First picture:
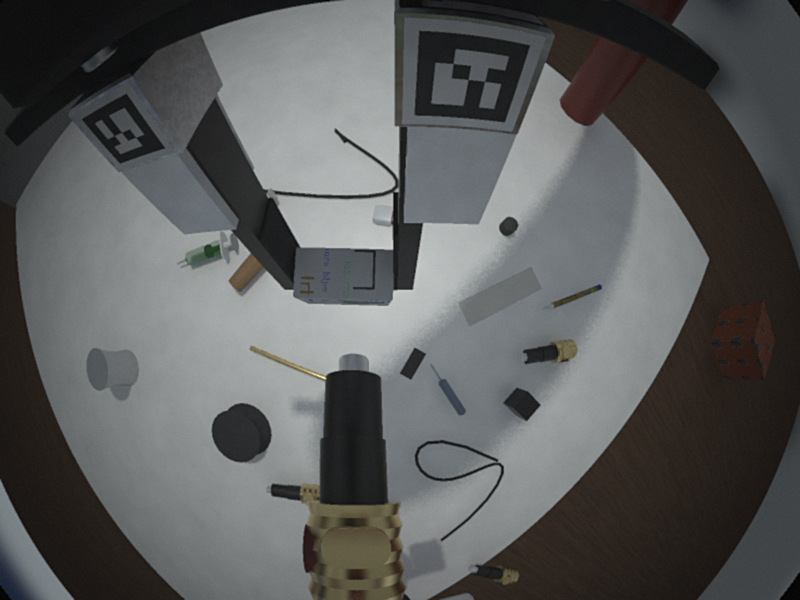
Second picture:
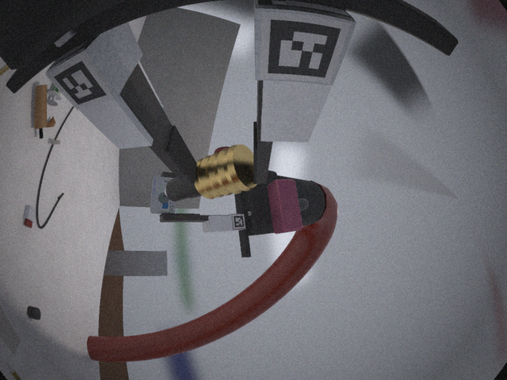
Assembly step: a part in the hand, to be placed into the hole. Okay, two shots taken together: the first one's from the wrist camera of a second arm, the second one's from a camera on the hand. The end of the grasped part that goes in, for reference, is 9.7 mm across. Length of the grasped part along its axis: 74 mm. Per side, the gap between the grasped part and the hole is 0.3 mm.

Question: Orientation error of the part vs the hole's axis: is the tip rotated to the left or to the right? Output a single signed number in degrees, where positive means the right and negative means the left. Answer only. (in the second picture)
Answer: -30
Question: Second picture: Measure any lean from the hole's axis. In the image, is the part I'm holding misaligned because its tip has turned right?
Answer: No
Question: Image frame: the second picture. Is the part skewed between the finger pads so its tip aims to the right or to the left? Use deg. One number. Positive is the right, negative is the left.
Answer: -57
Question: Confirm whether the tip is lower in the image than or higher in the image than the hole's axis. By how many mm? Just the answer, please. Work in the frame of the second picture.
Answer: 0.6 mm higher
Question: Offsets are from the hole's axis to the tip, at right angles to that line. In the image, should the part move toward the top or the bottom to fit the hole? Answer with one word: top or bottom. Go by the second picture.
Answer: bottom
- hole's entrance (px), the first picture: (356, 302)
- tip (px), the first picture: (353, 359)
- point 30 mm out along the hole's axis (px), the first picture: (355, 390)
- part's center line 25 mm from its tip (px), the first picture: (353, 436)
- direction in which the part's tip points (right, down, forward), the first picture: [-0.04, -0.81, 0.59]
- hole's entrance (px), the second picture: (163, 198)
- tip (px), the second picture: (169, 191)
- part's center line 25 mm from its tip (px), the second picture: (188, 185)
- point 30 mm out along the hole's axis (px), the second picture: (164, 187)
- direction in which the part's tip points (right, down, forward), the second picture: [-0.83, 0.20, 0.53]
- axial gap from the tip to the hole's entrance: 18.8 mm
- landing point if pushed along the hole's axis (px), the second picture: (168, 197)
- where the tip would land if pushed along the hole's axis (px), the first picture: (355, 301)
